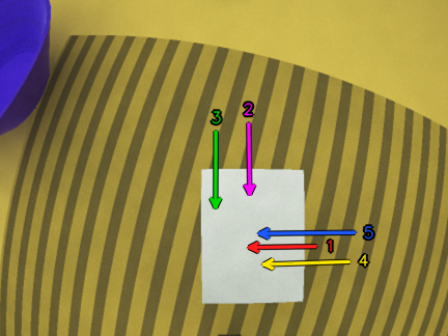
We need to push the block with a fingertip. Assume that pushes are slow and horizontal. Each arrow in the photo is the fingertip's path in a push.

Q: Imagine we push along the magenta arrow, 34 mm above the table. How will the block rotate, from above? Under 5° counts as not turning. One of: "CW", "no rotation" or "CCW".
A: no rotation
